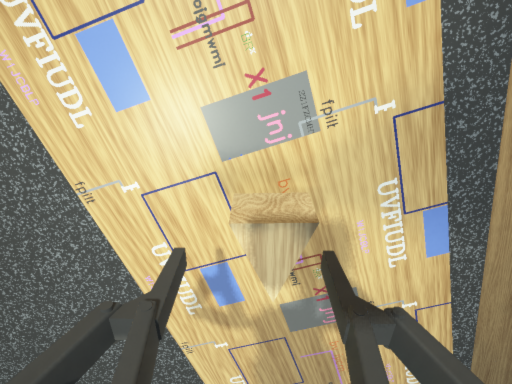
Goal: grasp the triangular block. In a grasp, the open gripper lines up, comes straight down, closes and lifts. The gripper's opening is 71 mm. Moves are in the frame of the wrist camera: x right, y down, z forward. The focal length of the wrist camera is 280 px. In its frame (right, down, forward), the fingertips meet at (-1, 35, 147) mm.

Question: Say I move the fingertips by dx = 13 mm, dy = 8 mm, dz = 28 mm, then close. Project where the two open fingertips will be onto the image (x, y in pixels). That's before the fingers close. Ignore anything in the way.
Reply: (217, 258) and (331, 261)

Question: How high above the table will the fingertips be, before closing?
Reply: 48 mm

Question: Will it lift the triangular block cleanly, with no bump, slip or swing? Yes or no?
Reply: No
